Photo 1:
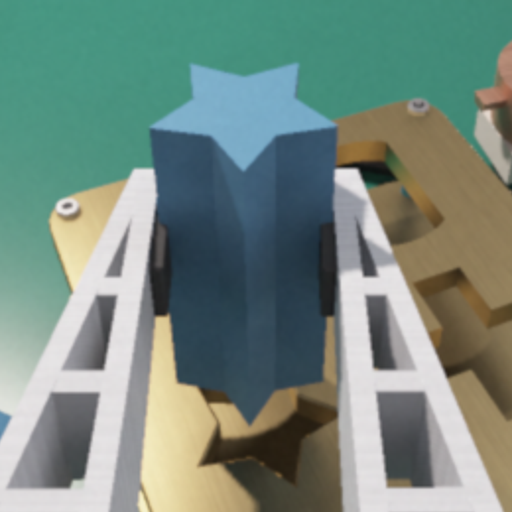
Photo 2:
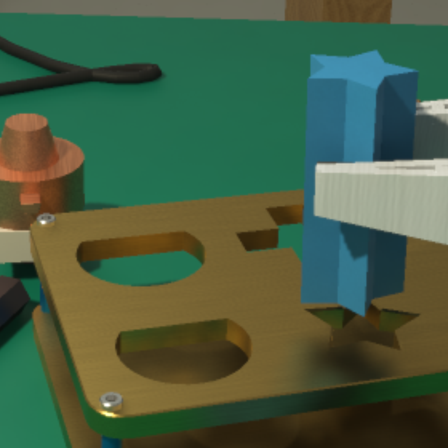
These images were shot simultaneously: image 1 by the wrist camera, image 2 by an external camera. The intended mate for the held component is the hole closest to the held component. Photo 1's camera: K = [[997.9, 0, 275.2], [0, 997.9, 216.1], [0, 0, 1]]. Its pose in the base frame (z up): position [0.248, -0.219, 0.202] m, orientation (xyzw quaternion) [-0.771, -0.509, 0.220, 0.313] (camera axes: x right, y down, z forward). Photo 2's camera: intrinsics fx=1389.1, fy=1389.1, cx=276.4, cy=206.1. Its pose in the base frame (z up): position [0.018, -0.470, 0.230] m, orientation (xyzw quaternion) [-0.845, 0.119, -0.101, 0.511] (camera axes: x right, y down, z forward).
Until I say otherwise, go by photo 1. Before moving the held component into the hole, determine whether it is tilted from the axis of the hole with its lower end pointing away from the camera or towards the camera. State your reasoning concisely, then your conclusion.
Lower end at (249, 363)
50 mm back along its center line: (245, 163)
If it were straight, that would be at (237, 170)
The difference has a component of 6.7 px away from the camera
At about 4.29 px/mm, that's 6.7 / 4.29 = 1.6 mm
Its rear end leans asin(1.6 / 50) = 2° that way, so its lower end points towards the camera
So: Towards
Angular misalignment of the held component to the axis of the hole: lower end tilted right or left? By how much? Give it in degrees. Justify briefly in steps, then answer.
Lower end at (249, 363)
50 mm back along its center line: (245, 163)
If it were straight, that would be at (237, 170)
The difference has a component of 8.2 px right
At about 6.41 px/mm, that's 8.2 / 6.41 = 1.3 mm
Its rear end leans asin(1.3 / 50) = 1° that way, so its lower end points left
So: Left, 1°
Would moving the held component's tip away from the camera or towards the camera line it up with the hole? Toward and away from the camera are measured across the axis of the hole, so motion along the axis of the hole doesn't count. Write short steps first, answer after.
Photo 1: lower end at (249, 363), hole at (263, 418)
Photo 2: lower end at (347, 289), hole at (363, 321)
Let g be the gap along the axis, d the offset away from photo 1's camera, and s the offset to the right in photo 1
s ≈ -2.0 mm
In photo 1 it looks 10.3 mm out along the axis: 0.55 g + 0.83 d + 0.01 s = 10.3
In photo 2 it looks 8.0 mm out along the axis: 0.85 g - 0.04 d + 0.52 s = 8.0
Solving: g = 10.9 mm, d = 5.2 mm
So: Towards
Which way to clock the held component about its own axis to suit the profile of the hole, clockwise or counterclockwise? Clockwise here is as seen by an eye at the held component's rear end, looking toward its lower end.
Counterclockwise
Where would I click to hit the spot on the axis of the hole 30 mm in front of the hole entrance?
(258, 321)
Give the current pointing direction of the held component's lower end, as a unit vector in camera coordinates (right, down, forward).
[0.00, 0.73, 0.68]
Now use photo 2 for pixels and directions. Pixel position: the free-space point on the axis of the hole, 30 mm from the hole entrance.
(372, 221)
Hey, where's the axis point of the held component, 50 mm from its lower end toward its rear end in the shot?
(356, 109)
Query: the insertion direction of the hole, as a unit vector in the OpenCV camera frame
[-0.05, 0.89, 0.46]
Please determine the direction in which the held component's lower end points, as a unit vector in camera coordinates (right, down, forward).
[-0.02, 0.90, 0.43]
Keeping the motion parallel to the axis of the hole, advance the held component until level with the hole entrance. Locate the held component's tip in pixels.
(344, 324)
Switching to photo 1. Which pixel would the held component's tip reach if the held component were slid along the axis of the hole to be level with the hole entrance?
(252, 397)
